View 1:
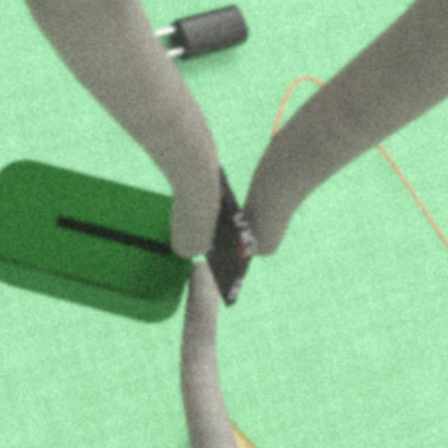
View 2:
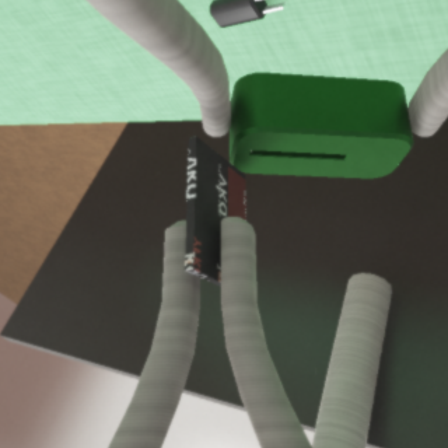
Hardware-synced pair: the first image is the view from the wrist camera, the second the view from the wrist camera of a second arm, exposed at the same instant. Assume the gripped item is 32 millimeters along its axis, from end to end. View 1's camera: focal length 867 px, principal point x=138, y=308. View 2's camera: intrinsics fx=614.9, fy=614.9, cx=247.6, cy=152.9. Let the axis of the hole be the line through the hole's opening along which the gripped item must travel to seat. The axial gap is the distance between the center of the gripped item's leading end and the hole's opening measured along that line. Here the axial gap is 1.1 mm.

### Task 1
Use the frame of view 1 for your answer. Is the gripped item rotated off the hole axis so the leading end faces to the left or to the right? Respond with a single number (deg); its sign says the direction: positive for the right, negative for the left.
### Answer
0
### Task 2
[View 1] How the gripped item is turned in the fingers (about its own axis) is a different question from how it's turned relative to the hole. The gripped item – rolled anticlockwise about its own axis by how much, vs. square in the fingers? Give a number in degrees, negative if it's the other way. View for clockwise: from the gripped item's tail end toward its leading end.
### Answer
20
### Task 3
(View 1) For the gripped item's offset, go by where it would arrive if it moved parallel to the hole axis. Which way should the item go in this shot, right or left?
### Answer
It should go left.
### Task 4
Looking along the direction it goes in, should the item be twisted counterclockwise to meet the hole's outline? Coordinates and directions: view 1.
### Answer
Yes.
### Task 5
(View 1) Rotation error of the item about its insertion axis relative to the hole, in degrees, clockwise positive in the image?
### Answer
+54
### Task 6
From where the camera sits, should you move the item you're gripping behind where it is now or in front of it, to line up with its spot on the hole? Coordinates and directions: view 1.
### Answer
Behind
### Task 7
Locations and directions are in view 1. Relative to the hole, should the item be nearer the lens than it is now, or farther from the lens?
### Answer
Farther
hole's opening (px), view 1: x=113, y=234
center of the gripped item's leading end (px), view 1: x=208, y=254
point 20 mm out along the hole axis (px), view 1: x=111, y=193
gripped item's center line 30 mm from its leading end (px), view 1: x=223, y=190
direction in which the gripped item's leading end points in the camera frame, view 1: [-0.01, 0.31, 0.95]
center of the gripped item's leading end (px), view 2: x=218, y=157
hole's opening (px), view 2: x=298, y=155
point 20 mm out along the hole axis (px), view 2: x=303, y=230
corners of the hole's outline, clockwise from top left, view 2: x=251, y=150, x=347, y=155, x=344, y=159, x=250, y=155
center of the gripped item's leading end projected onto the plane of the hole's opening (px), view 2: x=218, y=153
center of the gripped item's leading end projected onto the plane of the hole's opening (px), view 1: x=207, y=256
